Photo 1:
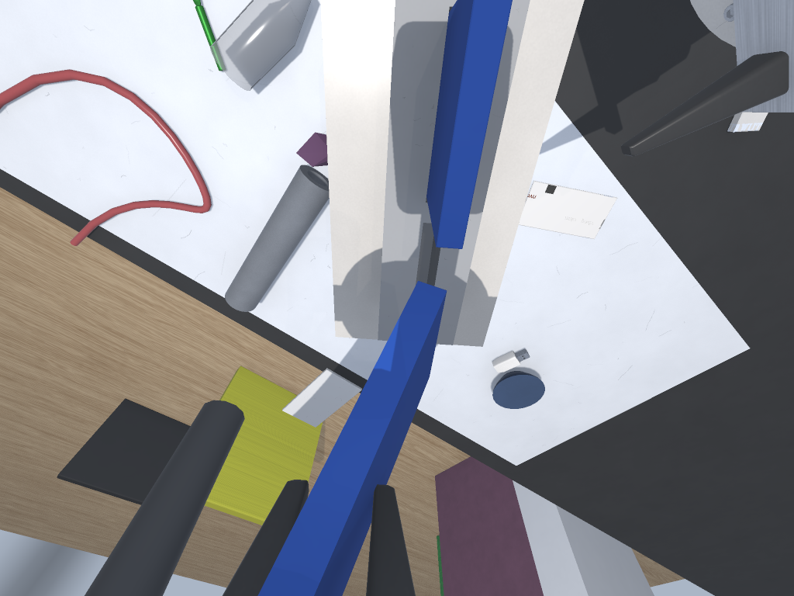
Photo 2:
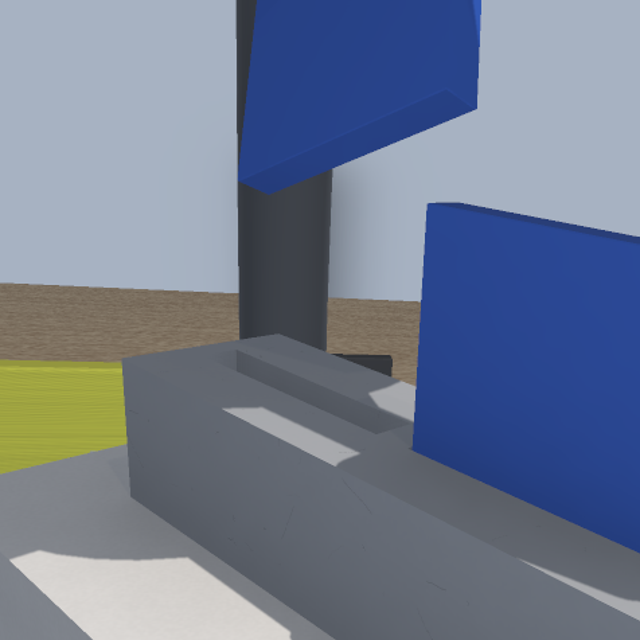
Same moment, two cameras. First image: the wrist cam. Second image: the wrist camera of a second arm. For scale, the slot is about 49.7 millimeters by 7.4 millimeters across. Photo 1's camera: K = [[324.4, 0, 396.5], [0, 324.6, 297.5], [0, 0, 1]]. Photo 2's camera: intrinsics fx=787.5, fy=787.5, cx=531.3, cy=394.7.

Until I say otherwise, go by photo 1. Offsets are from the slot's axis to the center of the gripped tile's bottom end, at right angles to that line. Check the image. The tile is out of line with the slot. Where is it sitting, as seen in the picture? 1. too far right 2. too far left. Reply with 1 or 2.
2
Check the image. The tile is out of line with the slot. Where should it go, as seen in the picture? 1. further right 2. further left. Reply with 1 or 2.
1
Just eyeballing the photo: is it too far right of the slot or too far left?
It's too far left.
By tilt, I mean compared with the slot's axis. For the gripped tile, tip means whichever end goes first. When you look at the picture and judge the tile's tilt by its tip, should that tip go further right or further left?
The tip should go further left.
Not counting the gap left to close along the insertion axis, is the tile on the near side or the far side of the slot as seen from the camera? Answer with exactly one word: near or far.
near
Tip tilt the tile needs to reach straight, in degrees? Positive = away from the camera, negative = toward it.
+19°
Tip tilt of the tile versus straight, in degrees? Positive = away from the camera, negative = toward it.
-19°
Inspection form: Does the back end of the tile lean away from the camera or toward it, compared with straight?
The back end leans 19° away from the camera.
